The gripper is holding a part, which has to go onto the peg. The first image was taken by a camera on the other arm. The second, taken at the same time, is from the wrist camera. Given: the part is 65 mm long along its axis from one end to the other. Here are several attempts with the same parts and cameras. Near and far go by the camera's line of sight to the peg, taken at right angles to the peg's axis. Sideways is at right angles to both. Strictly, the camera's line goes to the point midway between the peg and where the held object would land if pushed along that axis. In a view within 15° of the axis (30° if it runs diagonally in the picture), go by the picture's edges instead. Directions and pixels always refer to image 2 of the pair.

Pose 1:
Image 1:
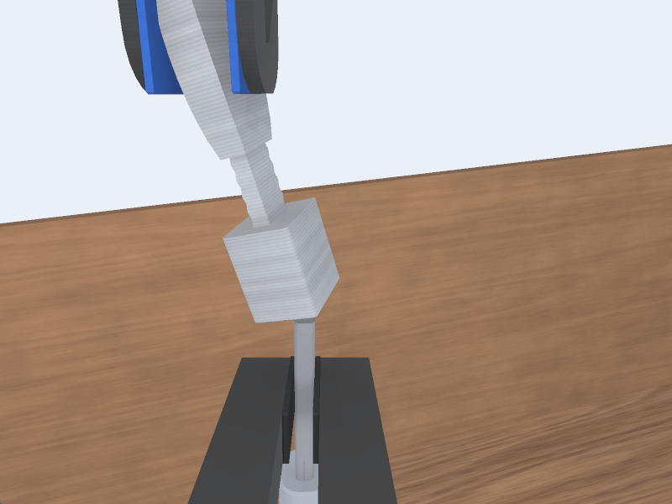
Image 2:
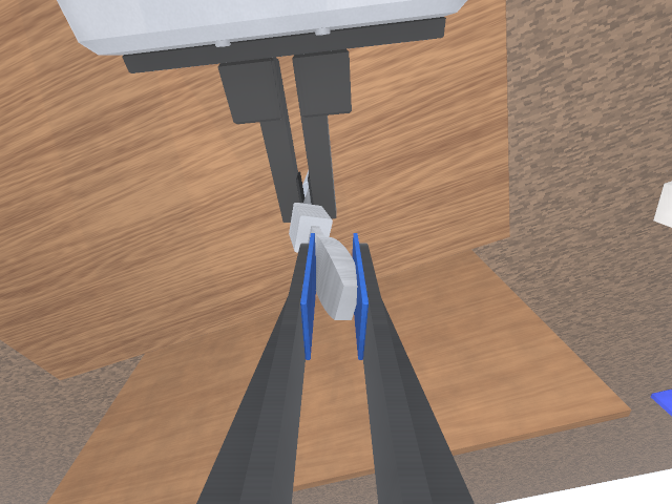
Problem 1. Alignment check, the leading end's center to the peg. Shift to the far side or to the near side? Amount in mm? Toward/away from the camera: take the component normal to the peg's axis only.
Far side, 1 mm
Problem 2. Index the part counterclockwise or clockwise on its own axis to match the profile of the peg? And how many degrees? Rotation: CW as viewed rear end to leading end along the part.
Counterclockwise, 21.4°
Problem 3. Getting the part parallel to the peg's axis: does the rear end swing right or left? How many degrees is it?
Left, 15.0°
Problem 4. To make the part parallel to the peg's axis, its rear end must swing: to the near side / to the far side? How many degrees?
Far side, 7.8°

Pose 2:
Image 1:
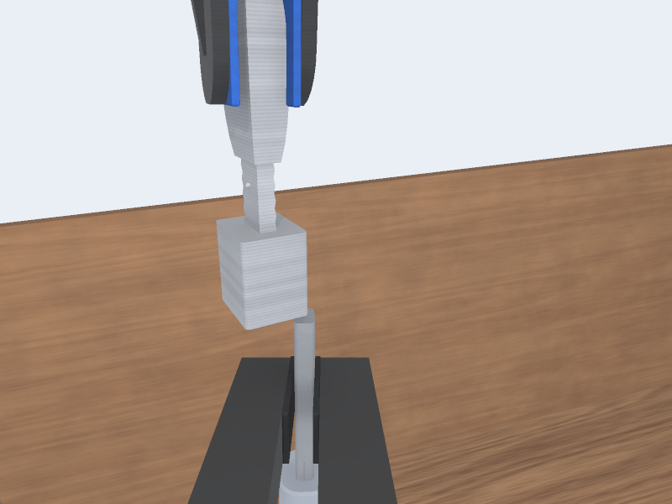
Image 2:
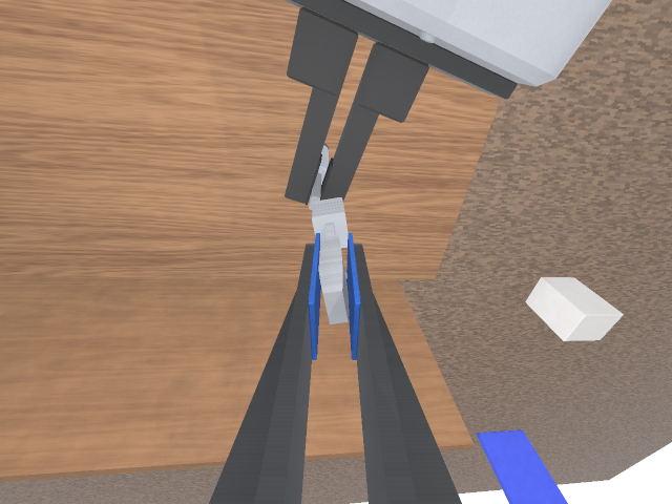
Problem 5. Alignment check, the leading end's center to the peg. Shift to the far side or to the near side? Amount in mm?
Near side, 5 mm
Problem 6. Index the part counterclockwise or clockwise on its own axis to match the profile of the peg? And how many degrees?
Clockwise, 25.2°
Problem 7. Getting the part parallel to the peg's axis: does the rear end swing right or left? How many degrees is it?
Left, 0.9°
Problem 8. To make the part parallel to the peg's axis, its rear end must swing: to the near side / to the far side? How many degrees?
Far side, 1.1°

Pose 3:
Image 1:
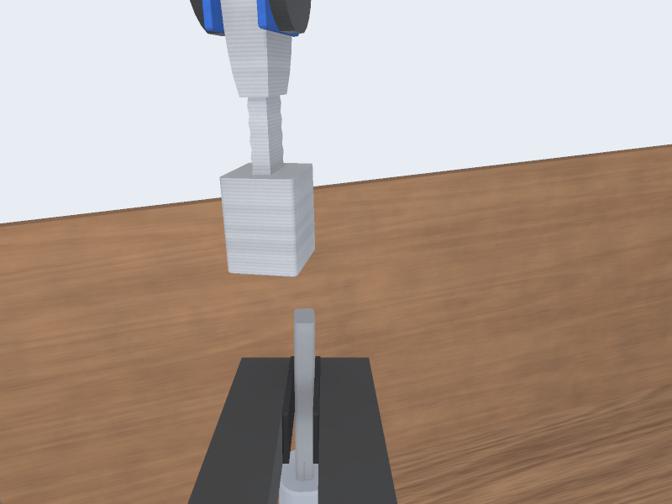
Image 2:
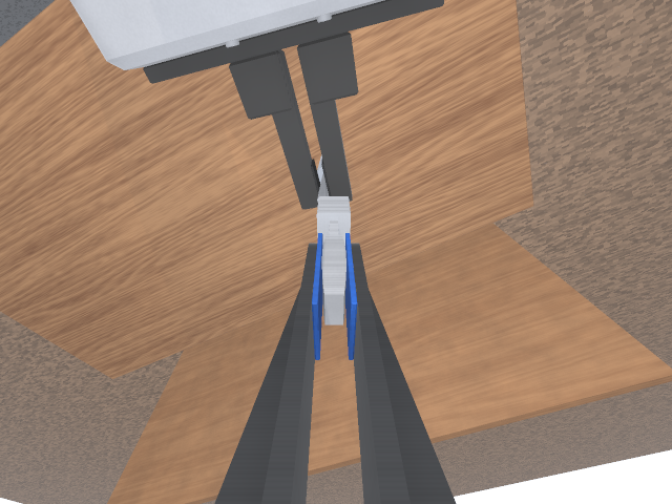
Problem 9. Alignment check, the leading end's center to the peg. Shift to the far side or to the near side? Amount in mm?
Far side, 1 mm
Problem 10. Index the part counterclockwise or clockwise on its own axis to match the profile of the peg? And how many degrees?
Counterclockwise, 14.7°
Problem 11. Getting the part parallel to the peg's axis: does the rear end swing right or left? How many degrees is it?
Left, 1.7°
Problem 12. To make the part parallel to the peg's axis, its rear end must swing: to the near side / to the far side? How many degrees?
Far side, 0.9°

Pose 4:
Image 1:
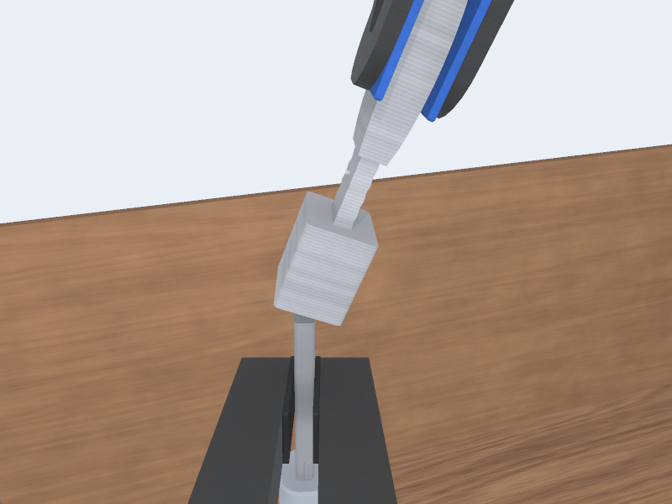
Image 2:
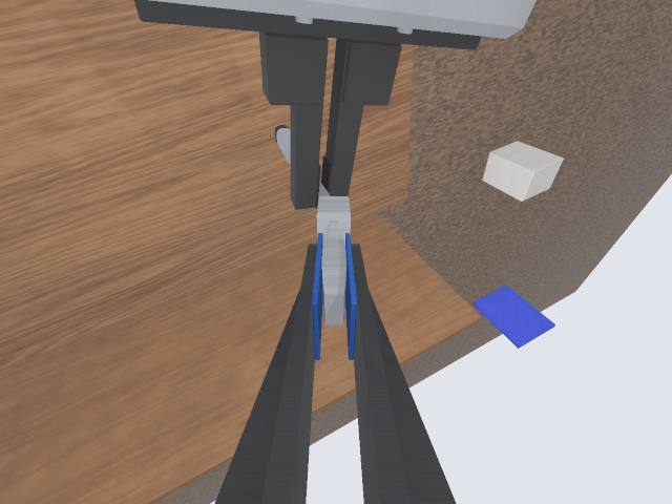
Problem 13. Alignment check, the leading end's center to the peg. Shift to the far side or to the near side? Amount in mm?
Far side, 1 mm
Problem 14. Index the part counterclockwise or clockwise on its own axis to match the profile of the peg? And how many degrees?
0.0°
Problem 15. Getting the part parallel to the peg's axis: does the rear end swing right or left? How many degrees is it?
Right, 13.0°
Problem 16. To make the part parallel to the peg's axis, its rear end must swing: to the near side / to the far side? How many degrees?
Far side, 17.2°
